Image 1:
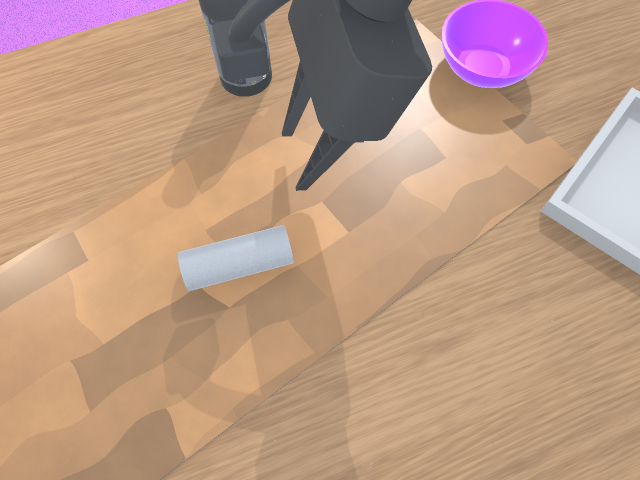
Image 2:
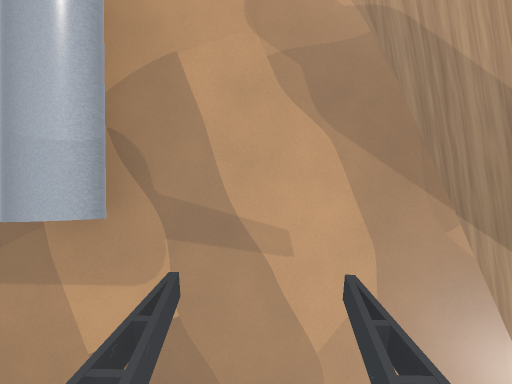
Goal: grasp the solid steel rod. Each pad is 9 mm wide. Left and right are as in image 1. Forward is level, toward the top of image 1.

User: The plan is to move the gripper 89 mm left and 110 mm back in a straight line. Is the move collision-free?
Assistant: No.
